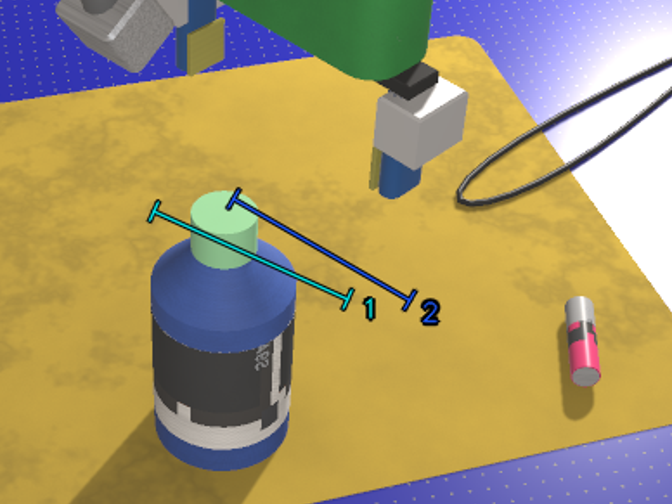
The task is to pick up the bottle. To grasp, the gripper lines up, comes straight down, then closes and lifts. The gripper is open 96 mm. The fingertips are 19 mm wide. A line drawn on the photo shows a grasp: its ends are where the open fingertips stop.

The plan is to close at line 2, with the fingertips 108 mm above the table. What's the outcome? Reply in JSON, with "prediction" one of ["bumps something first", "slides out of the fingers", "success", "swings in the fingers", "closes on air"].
{"prediction": "closes on air"}
